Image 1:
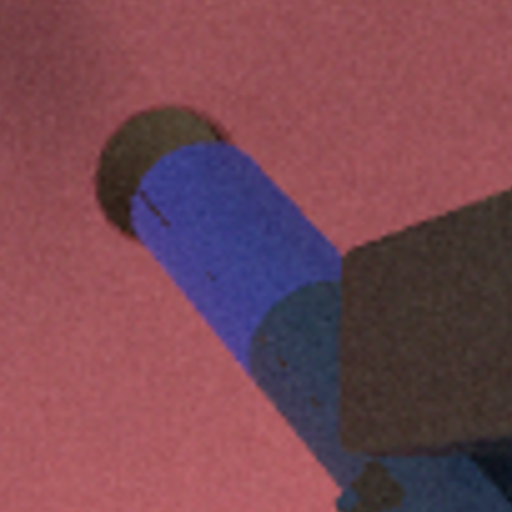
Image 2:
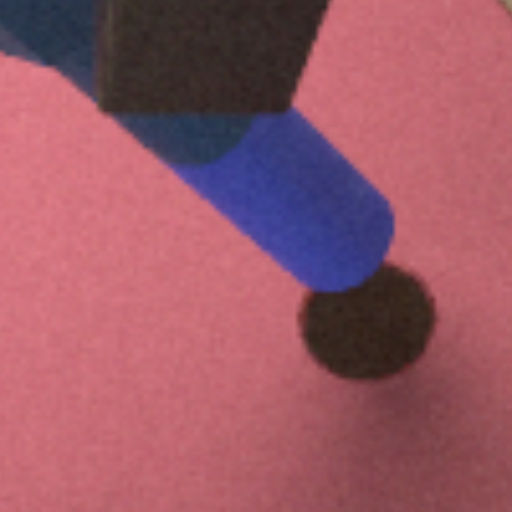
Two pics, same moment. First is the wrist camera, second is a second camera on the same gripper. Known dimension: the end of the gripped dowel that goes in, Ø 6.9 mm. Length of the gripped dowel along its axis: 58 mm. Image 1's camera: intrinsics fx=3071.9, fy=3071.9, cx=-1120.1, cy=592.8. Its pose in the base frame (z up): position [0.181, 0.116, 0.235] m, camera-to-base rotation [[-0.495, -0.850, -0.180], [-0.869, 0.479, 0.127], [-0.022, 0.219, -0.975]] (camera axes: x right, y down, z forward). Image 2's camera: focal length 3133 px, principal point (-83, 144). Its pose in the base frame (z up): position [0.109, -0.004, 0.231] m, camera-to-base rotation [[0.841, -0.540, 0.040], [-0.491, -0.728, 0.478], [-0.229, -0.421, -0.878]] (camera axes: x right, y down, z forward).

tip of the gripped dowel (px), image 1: (195, 199)
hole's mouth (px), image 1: (166, 176)
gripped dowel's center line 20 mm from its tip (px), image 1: (332, 357)
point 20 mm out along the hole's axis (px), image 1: (320, 210)
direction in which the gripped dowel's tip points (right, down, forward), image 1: [0.04, -0.49, 0.87]
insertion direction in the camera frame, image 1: [0.02, -0.22, 0.98]
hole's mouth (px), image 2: (367, 317)
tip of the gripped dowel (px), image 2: (340, 236)
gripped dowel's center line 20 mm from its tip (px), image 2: (186, 95)
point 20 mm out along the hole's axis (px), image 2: (328, 177)
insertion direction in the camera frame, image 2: [0.23, 0.42, 0.88]
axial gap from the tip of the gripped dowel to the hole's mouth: 8 mm
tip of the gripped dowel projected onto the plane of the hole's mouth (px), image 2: (355, 293)
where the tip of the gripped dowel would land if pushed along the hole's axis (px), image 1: (137, 185)

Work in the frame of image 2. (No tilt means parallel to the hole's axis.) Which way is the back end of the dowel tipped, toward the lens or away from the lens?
Away from the lens

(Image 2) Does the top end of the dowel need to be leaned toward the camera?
Yes

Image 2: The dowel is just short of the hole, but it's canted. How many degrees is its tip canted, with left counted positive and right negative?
-16°

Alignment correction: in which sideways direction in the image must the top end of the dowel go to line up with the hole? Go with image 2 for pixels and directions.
Right

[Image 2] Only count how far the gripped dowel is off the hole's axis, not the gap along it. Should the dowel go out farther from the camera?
No

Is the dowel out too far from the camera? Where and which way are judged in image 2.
Yes

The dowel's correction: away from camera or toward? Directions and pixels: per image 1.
Away from the camera.

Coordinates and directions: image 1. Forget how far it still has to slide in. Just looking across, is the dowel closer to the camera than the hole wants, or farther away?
closer
